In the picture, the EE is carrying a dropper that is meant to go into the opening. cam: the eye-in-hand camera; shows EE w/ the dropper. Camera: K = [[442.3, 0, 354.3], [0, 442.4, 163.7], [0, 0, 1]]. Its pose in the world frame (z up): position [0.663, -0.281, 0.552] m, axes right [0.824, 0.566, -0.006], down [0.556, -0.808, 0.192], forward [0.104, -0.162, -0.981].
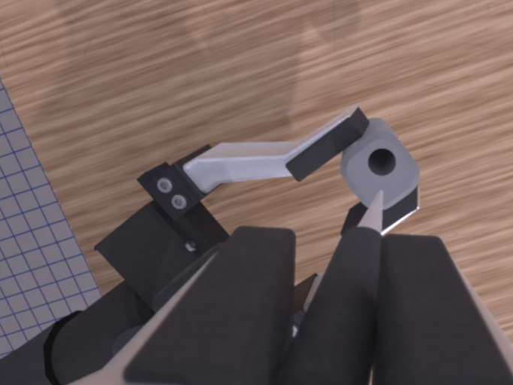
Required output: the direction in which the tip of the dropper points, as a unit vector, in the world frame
[0.11, 0.06, -0.99]

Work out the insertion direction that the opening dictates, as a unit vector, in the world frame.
[0.00, 0.00, -1.00]

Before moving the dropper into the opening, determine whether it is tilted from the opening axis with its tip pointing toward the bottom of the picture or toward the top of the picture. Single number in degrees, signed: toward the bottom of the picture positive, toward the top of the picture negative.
0

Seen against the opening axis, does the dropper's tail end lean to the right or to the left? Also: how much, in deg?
Left, 7°

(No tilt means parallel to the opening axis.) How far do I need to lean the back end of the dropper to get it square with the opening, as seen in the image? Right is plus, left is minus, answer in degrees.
7°

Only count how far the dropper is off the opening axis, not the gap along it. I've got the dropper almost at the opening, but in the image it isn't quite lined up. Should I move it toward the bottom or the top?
top

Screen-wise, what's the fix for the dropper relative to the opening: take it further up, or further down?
Take it further up on the screen.

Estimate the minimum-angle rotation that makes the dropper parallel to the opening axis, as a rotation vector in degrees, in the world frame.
[-4, 6, 0]

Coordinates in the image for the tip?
(380, 192)

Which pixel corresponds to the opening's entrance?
(381, 162)

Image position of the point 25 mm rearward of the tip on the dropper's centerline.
(373, 217)

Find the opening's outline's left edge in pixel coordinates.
(367, 162)

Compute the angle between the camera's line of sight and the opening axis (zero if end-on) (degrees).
11°

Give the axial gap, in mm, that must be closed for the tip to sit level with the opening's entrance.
Can't tell exactly from nearly end-on: roughly 9 to 24 mm. A side view would settle it.

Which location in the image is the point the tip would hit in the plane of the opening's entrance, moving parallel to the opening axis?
(378, 181)

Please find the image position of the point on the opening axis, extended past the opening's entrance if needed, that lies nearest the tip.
(384, 171)

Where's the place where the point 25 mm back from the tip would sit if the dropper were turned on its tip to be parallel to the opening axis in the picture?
(386, 218)
